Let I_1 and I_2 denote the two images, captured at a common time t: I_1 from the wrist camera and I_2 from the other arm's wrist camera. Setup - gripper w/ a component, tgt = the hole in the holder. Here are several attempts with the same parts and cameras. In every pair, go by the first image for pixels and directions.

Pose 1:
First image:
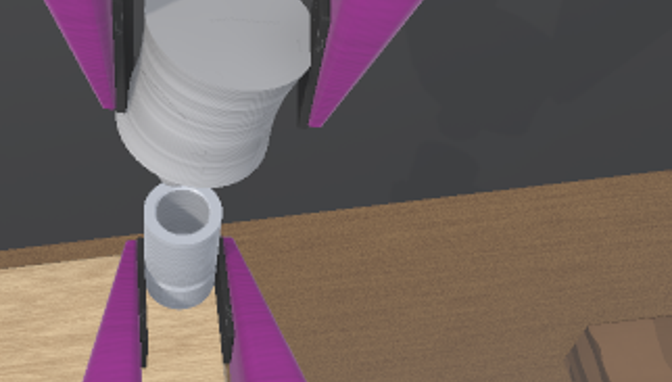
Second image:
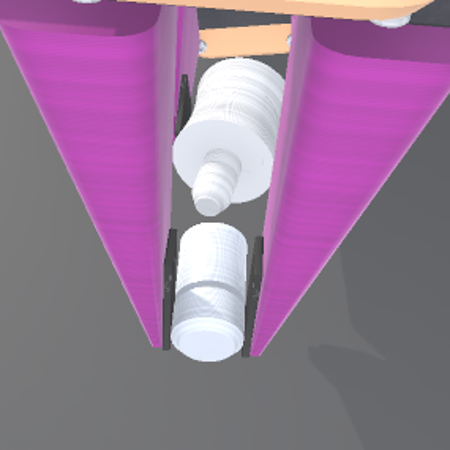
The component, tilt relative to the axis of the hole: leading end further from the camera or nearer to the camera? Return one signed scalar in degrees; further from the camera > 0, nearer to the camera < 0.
1
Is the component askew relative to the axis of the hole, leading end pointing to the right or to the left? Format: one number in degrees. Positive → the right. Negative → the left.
-11
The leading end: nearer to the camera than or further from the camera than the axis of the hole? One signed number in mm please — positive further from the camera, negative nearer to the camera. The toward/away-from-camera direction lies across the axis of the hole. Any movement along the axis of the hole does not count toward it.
-0.1

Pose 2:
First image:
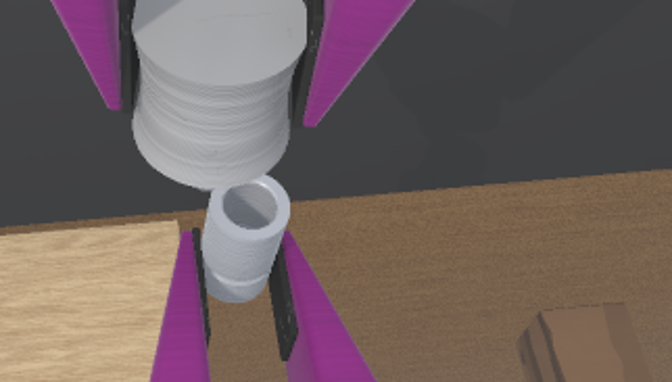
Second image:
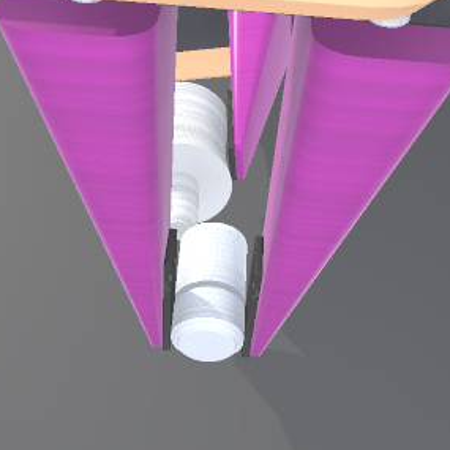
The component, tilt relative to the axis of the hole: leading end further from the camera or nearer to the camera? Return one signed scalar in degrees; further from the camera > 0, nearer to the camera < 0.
-1
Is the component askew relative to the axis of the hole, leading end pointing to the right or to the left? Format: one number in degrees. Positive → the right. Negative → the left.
4

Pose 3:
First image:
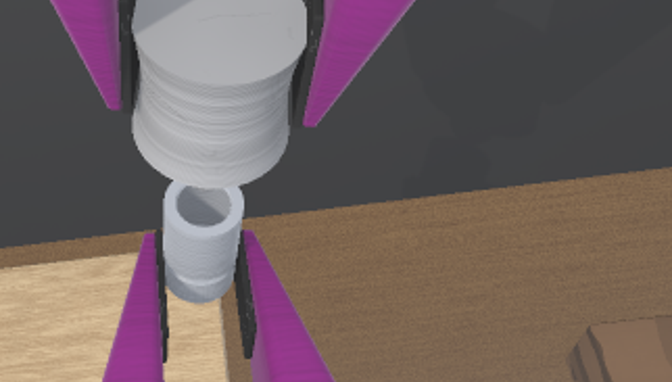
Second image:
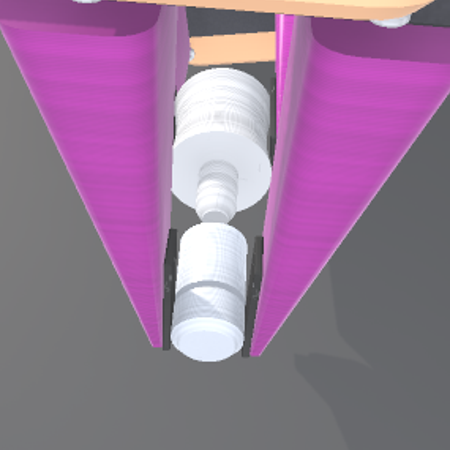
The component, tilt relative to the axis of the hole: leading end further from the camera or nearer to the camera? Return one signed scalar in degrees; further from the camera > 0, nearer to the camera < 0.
0
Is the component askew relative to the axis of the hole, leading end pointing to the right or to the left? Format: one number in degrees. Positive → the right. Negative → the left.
0
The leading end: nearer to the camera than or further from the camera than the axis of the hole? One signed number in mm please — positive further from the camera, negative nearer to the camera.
-0.1
